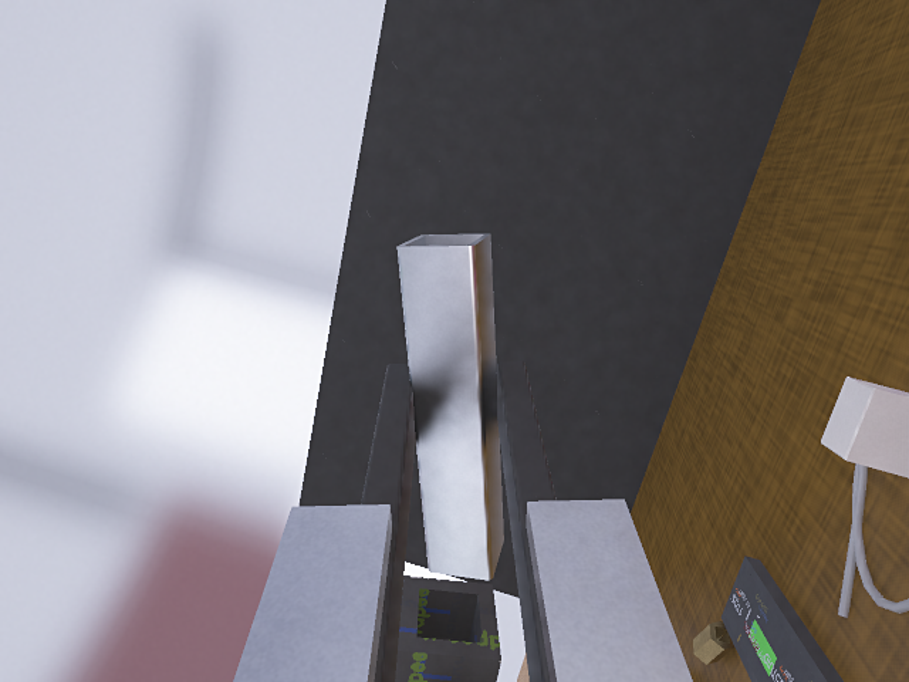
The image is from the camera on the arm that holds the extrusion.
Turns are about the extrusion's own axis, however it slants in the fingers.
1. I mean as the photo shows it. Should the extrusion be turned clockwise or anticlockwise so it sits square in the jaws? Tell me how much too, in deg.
15.7° anticlockwise
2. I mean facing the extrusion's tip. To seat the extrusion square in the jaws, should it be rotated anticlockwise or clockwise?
clockwise
